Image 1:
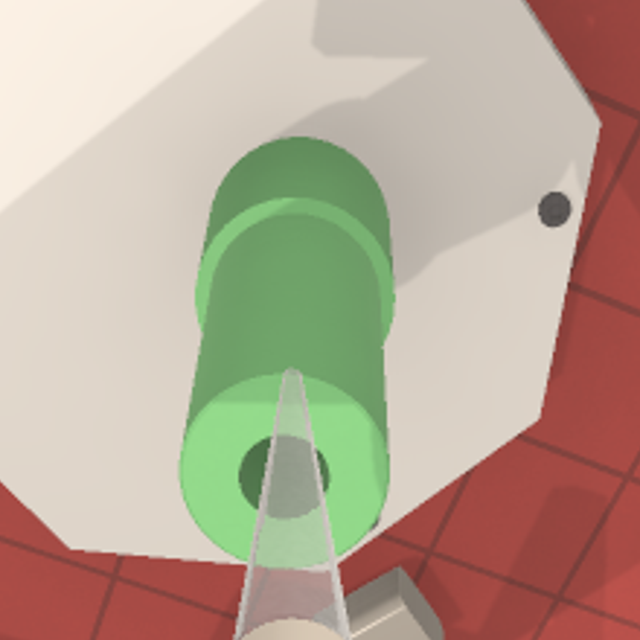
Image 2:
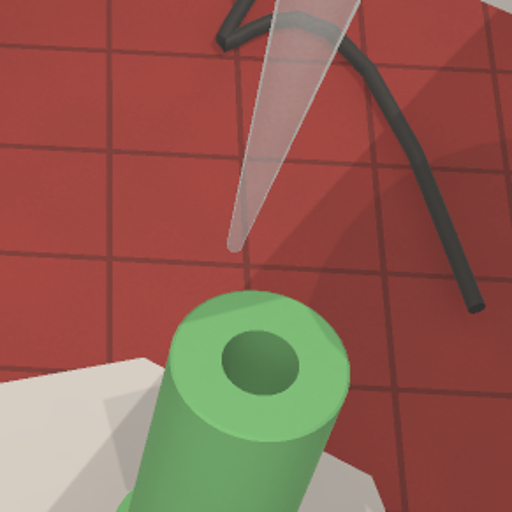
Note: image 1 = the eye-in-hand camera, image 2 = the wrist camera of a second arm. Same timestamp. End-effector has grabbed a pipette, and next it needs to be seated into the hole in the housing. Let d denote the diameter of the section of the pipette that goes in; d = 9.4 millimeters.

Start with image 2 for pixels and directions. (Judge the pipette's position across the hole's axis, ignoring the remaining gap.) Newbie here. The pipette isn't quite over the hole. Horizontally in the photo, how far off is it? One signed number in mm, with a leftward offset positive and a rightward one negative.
+7.6 mm
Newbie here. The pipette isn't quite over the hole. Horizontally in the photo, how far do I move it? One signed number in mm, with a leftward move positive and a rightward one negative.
-7.6 mm
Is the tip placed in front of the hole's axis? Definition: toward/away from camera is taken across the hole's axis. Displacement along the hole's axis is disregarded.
No
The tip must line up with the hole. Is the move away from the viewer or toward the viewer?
Toward
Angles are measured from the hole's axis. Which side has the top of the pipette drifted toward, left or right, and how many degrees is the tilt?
Right, 2°
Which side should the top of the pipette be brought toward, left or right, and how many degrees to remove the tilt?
Left, 2°
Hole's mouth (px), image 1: (284, 477)
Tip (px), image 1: (292, 377)
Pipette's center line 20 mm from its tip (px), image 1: (292, 471)
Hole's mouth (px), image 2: (260, 362)
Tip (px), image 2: (233, 246)
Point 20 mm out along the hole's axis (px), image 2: (290, 272)
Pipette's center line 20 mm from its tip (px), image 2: (266, 149)
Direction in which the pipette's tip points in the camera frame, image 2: [-0.05, 0.50, 0.87]
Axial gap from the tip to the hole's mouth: 6.3 mm
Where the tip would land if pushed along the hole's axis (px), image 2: (225, 274)
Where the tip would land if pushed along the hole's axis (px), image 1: (294, 352)
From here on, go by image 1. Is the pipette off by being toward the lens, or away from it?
Toward the lens, 14.1 mm.
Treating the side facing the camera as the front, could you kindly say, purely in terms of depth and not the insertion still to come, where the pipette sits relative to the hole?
In front of it
